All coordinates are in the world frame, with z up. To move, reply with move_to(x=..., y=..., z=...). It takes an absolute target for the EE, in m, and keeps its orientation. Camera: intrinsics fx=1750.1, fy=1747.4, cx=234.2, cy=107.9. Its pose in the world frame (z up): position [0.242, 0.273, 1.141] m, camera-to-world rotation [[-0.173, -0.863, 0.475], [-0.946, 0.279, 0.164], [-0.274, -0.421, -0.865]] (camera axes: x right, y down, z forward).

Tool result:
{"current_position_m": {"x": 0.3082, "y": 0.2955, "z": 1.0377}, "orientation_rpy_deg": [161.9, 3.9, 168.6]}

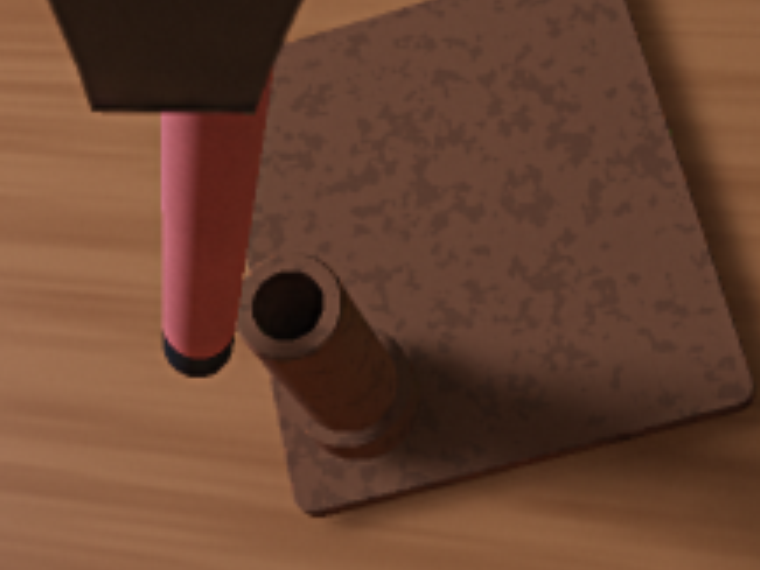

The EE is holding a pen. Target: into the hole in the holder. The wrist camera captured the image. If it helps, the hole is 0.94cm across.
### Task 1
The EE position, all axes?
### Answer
{"x": 0.3082, "y": 0.2955, "z": 1.0377}
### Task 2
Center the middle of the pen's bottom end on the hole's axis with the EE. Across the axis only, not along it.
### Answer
move_to(x=0.3122, y=0.2844, z=1.0377)
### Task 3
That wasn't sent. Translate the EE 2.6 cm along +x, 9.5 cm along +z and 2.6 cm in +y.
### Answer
move_to(x=0.3342, y=0.3215, z=1.1327)
